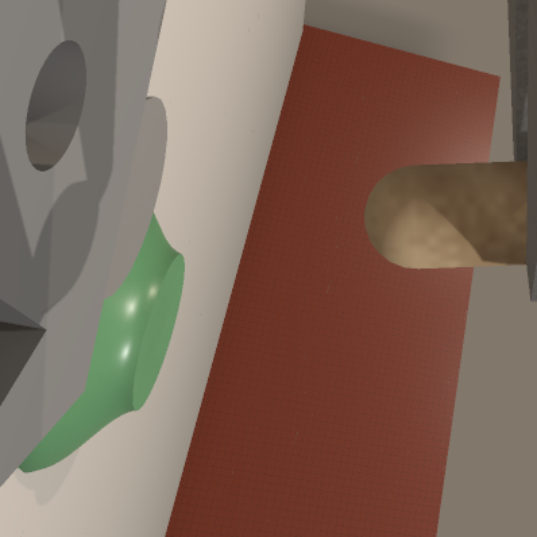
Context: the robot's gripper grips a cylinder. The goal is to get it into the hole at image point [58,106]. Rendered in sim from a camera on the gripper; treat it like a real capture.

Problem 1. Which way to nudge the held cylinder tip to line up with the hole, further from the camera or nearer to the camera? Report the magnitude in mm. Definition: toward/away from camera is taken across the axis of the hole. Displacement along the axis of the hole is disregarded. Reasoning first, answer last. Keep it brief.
Leading end at (365,218), hole at (58,106)
Gap along the axis ≈ 40.2 mm
Pushed straight in, it lands at (91,158)
Its miss has a component of 45.0 px further from the camera
Scale that way ≈ 2.73 px/mm
Offset = 45.0 / 2.73 = 16.5 mm
So: 16.5 mm nearer
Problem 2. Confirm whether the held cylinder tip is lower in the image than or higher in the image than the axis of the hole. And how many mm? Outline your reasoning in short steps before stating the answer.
Leading end at (365,218), hole at (58,106)
Gap along the axis ≈ 40.2 mm
Pushed straight in, it lands at (91,158)
Its miss has a component of 43.4 px toward the bottom of the picture
Scale that way ≈ 7.59 px/mm
Offset = 43.4 / 7.59 = 5.7 mm
So: 5.7 mm lower
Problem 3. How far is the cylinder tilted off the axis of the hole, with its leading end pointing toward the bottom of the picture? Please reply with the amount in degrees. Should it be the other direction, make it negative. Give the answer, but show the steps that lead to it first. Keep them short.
Leading end at (365,218)
20 mm back along its center line: (495,213)
If it were straight, that would be at (489,245)
The difference has a component of 32.7 px toward the top of the picture
At about 6.4 px/mm, that's 32.7 / 6.4 = 5.1 mm
Its back end leans asin(5.1 / 20) = 15° that way, so its leading end points toward the bottom of the picture
So: 15
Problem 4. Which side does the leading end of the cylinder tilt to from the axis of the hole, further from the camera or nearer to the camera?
Further
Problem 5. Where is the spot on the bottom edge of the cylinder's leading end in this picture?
(366,228)
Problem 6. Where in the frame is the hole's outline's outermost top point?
(75,41)
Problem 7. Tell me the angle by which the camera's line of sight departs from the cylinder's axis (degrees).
83
